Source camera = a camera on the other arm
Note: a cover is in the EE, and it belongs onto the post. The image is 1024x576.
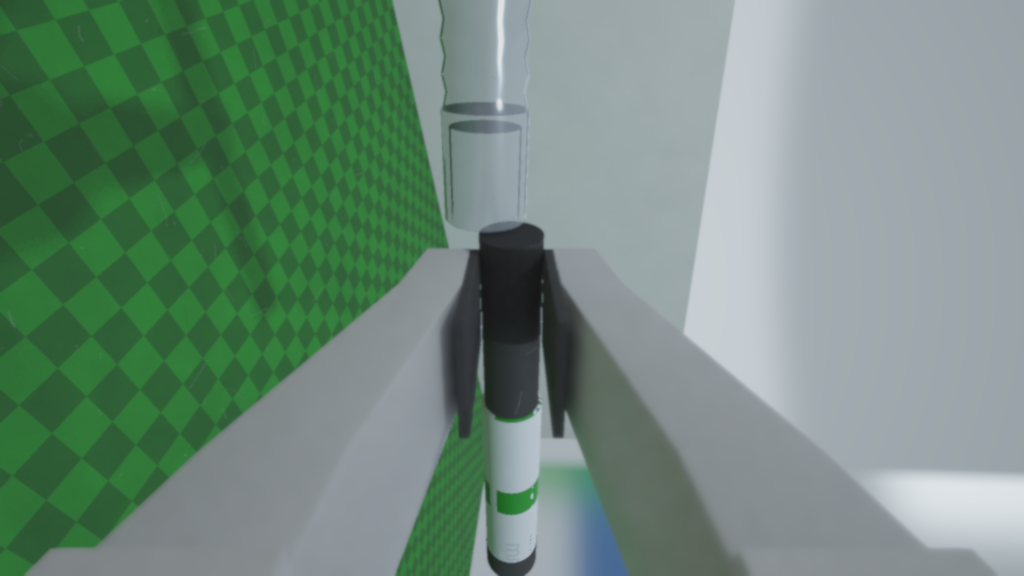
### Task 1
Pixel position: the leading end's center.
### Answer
[485, 217]
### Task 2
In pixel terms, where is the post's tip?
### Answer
[511, 234]
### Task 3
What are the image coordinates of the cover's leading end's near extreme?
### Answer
[484, 232]
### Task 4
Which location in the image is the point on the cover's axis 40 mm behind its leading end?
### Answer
[485, 28]
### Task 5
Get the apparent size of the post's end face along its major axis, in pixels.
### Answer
66 px
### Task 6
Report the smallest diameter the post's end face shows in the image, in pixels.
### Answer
27 px
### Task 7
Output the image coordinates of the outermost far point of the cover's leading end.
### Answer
[486, 204]
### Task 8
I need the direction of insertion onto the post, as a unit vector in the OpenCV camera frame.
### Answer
[0.00, 0.87, 0.50]
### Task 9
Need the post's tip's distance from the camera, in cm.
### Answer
11.1 cm
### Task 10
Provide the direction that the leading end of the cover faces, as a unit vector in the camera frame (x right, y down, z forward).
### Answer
[-0.02, 0.88, 0.47]
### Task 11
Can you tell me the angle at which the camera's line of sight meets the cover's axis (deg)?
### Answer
69°
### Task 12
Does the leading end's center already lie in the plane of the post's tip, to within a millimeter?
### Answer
yes
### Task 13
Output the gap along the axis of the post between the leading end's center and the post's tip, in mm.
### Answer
0.5 mm
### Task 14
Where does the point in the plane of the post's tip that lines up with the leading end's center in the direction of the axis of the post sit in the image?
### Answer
[485, 219]
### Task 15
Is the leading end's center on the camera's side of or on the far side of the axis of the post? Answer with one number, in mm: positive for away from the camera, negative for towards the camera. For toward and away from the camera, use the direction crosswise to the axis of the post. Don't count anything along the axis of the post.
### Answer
8.4
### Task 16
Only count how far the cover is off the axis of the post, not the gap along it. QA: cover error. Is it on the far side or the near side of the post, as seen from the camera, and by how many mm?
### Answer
Far side, 8.4 mm
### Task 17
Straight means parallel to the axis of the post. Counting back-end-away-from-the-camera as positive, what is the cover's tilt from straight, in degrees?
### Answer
2 degrees
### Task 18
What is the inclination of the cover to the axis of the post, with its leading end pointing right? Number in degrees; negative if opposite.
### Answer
-1
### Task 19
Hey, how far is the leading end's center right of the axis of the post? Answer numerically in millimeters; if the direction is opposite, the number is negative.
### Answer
-5.9
